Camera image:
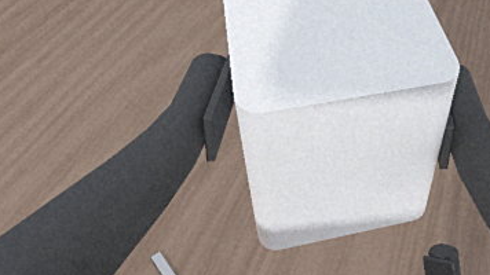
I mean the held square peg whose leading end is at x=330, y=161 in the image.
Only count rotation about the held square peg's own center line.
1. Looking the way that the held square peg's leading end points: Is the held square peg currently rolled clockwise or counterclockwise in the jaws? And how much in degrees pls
13.8° counterclockwise
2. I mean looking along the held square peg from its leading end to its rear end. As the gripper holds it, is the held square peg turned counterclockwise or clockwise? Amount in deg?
13.8° clockwise
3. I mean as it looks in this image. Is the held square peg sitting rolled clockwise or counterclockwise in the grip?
Counterclockwise
